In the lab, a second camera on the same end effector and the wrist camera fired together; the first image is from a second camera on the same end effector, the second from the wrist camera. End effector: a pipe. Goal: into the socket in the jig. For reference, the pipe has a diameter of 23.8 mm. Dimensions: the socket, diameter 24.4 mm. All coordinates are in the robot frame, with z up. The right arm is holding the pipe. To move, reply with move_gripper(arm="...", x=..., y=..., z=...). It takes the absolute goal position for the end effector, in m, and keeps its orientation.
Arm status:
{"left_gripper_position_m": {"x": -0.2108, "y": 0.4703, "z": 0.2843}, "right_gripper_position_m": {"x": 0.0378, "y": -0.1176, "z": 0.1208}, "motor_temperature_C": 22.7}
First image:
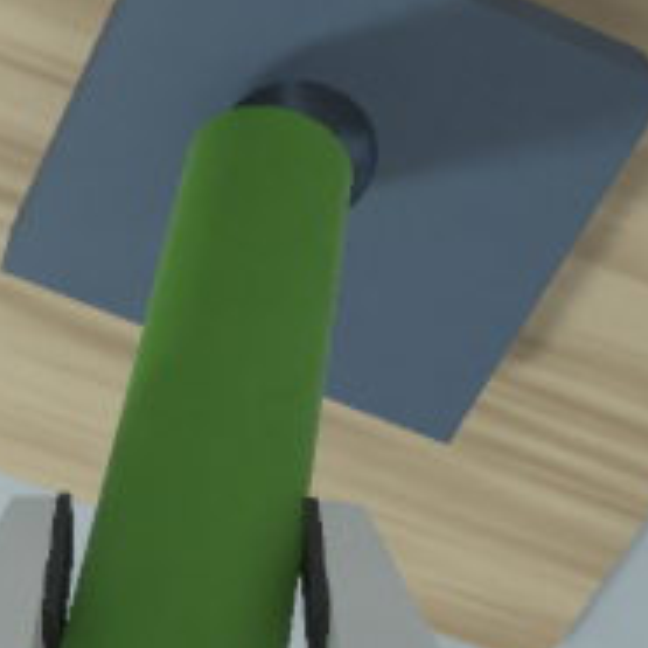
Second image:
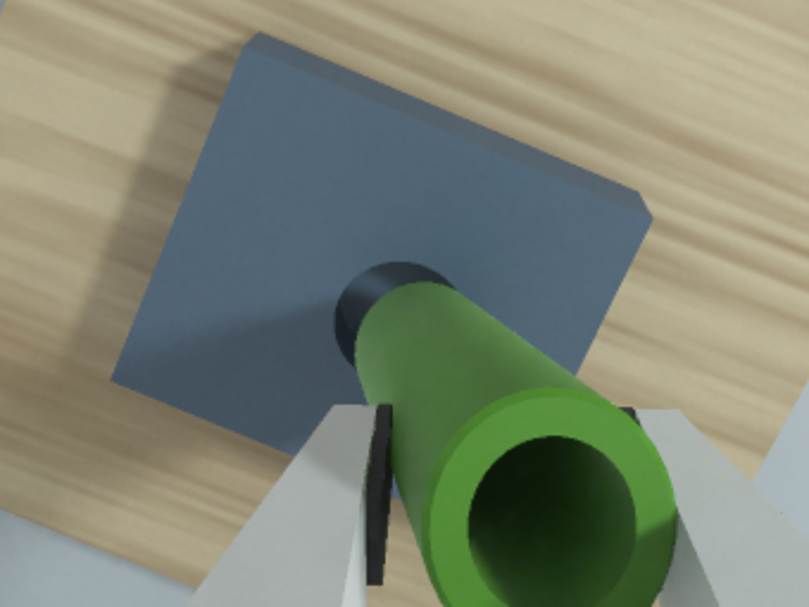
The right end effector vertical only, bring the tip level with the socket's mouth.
move_gripper(arm="right", x=0.0378, y=-0.1176, z=0.1135)

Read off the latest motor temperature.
22.7 C

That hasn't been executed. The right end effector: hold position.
move_gripper(arm="right", x=0.0378, y=-0.1176, z=0.1208)
